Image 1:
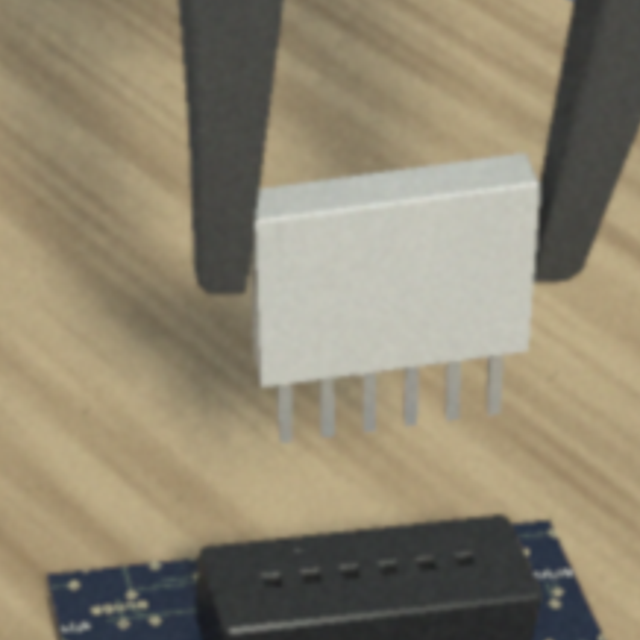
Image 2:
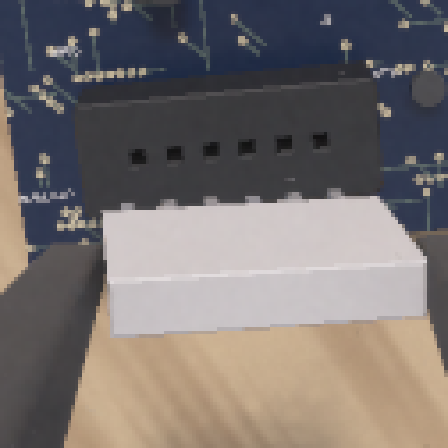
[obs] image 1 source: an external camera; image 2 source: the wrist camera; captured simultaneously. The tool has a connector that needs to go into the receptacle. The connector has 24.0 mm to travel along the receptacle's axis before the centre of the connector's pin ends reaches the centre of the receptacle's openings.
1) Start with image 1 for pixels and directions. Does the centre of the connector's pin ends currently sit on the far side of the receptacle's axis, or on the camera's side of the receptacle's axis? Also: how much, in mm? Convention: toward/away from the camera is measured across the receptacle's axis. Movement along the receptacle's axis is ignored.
Far side, 0.1 mm

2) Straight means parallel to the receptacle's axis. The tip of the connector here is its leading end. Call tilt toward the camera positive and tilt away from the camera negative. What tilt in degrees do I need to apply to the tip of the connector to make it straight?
+3°

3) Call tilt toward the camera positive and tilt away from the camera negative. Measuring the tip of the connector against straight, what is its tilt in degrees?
-3°
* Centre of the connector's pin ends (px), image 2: (231, 202)

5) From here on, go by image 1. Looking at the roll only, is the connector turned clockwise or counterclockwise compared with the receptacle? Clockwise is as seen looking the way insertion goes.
Clockwise

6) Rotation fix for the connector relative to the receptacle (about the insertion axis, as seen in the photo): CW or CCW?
CCW

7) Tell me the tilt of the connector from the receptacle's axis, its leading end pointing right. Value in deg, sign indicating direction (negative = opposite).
5

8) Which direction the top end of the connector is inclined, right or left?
It is inclined to the left.
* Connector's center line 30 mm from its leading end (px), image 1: (391, 223)
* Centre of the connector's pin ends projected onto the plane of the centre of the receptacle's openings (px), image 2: (229, 151)
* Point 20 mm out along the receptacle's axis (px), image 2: (230, 192)
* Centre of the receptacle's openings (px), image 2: (229, 150)
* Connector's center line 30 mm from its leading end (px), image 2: (263, 283)
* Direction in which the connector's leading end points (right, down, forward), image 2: [-0.11, -0.32, 0.94]
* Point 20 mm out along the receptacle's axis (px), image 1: (385, 450)
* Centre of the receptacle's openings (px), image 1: (369, 569)
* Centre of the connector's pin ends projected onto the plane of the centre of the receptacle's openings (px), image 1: (369, 569)
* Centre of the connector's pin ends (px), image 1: (389, 424)
